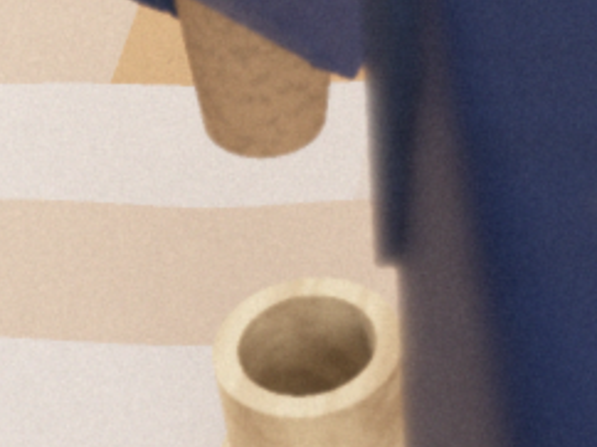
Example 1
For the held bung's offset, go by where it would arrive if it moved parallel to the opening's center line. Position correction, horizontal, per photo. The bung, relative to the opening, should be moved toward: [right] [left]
Right
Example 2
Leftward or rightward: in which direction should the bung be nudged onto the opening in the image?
Rightward
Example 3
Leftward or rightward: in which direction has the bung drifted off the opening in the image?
Leftward
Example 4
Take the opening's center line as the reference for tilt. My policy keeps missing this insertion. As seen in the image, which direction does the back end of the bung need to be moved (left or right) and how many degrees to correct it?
Left, 4 degrees
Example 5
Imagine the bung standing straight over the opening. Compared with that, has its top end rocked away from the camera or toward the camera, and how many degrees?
Toward the camera, 4 degrees.
